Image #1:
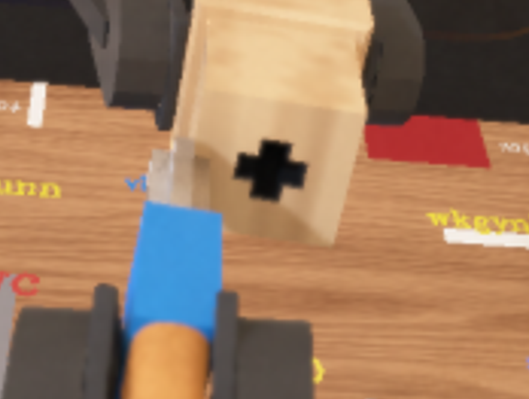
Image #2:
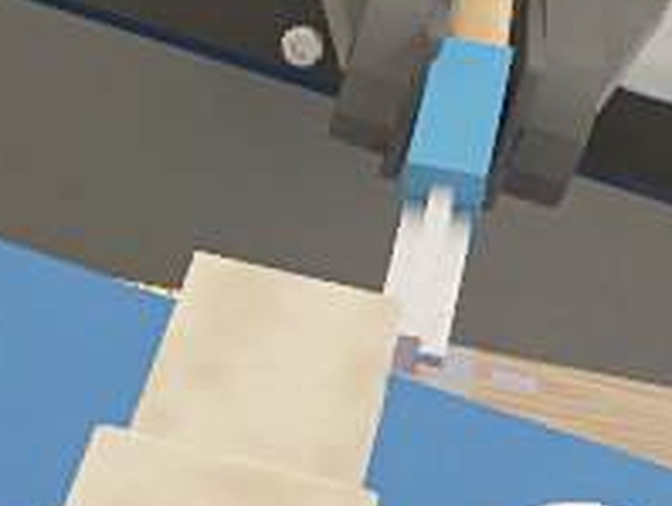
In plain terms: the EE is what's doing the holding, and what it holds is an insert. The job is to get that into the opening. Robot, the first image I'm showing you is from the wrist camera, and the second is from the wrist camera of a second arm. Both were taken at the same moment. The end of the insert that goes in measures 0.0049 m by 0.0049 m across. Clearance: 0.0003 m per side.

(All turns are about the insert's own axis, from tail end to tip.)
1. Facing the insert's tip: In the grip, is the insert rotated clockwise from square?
No

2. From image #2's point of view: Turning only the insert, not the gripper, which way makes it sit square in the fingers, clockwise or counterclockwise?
Clockwise

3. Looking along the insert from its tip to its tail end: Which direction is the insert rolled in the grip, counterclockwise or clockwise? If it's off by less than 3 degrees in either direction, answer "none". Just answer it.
Counterclockwise

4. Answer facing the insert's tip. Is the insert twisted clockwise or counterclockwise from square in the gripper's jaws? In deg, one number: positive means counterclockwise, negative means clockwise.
8.8

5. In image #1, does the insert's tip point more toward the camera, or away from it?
Away
